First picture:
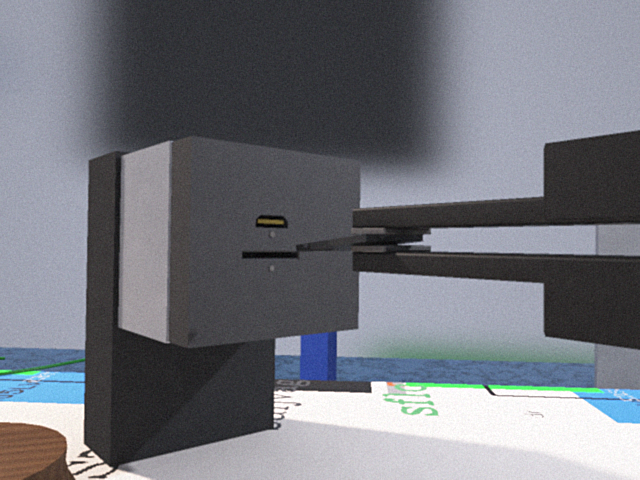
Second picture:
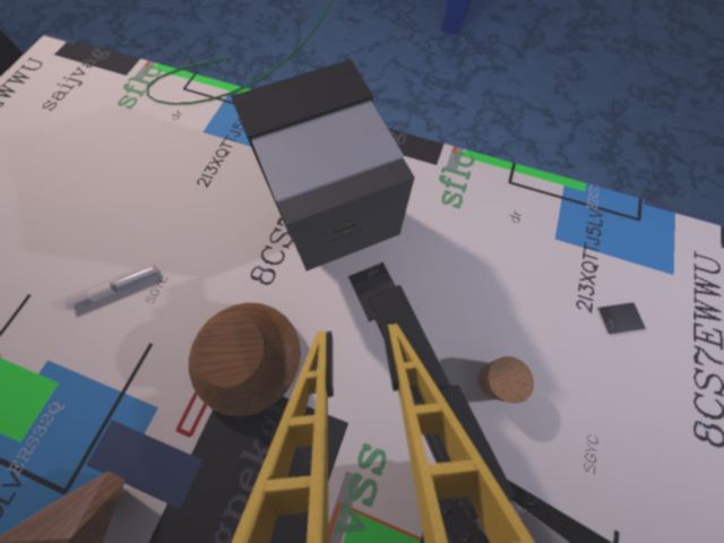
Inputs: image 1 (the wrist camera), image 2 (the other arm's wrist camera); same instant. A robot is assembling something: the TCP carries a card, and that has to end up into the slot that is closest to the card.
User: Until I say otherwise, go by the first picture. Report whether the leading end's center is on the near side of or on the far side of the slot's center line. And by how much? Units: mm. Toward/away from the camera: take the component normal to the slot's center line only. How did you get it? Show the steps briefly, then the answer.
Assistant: The first picture: leading end at (324, 247), slot at (271, 255)
The second picture: leading end at (365, 269), slot at (345, 236)
Let g be the gap along the axis, d the offset away from the first picture's camera, and s the offset downward in the first picture
s ≈ -3.1 mm
In the first picture it looks 17.4 mm out along the axis: 0.57 g + 0.82 d + 0.01 s = 17.4
In the second picture it looks 23.7 mm out along the axis: 0.9 g + 0.08 d + 0.43 s = 23.7
Solving: g = 27.6 mm, d = 2.0 mm
Final answer: 2.0 mm to the far side
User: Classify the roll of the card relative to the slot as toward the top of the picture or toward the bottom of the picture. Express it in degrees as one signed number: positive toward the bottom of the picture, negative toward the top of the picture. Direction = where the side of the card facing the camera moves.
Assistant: 1
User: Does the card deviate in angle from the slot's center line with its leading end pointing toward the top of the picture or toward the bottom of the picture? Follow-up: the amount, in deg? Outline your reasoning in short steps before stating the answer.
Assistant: Leading end at (324, 247)
30 mm back along its center line: (390, 238)
If it were straight, that would be at (391, 249)
The difference has a component of 10.5 px toward the top of the picture
At about 3.46 px/mm, that's 10.5 / 3.46 = 3.0 mm
Its back end leans asin(3.0 / 30) = 6° that way, so its leading end points toward the bottom of the picture
Final answer: 6 degrees down
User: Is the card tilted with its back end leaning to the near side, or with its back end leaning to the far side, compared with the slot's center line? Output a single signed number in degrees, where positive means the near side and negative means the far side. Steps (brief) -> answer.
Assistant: If it were straight, the card would be seen about 40° from end-on
It's seen about 40° from end-on
Its back end leans 40 - 40 = 0°
Final answer: 0
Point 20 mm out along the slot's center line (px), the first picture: (305, 256)
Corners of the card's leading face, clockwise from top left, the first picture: (295, 244), (351, 244), (351, 250), (296, 251)
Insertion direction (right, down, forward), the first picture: [-0.64, 0.00, 0.77]
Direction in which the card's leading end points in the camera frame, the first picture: [-0.63, 0.10, 0.77]
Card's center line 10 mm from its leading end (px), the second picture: (372, 282)
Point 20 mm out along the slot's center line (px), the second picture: (357, 262)
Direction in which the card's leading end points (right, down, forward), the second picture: [-0.39, -0.82, 0.42]
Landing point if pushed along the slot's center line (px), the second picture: (348, 233)
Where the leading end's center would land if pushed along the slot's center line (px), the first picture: (276, 247)
